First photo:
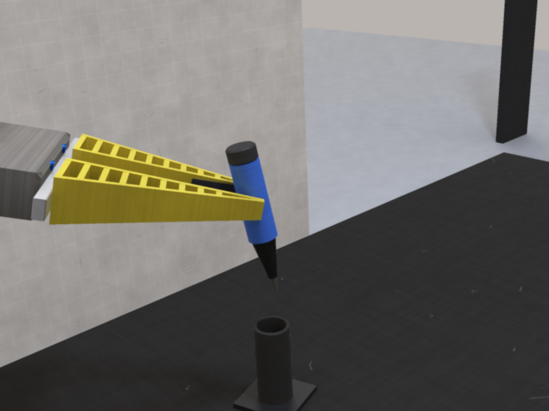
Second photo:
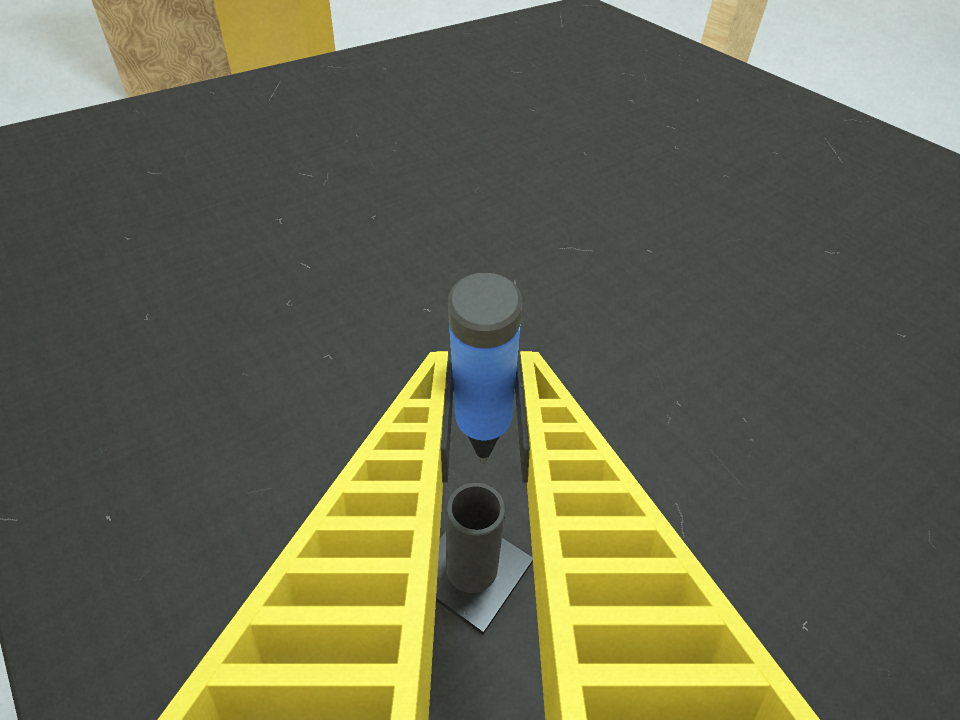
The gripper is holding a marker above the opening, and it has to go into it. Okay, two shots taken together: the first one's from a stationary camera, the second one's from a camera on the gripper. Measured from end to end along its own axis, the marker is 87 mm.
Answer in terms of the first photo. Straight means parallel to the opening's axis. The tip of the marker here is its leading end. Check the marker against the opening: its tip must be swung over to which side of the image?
Left

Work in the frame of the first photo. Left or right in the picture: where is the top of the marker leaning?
Left

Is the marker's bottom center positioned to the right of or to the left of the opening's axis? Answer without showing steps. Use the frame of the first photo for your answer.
right

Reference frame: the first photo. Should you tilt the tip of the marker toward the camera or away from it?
away

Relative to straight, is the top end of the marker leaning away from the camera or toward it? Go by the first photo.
It leans 1.5 degrees away from the camera.

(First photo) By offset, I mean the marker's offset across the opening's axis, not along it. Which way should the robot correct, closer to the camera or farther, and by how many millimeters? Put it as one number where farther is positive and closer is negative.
+1.3 mm

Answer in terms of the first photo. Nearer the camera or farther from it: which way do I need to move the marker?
Farther from it.
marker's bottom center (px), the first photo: [276, 289]
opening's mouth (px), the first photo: [271, 324]
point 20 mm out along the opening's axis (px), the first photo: [269, 294]
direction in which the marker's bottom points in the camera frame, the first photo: [0.22, 0.92, 0.33]
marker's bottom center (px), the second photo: [483, 461]
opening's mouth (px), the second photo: [476, 507]
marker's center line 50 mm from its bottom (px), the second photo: [484, 384]
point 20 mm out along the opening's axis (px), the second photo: [478, 476]
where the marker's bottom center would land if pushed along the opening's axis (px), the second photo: [480, 498]
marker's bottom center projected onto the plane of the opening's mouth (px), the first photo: [278, 325]

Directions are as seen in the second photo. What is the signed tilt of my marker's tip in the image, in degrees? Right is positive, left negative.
1.6°

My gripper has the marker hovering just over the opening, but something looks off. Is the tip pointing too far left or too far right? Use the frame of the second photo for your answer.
Too far right.
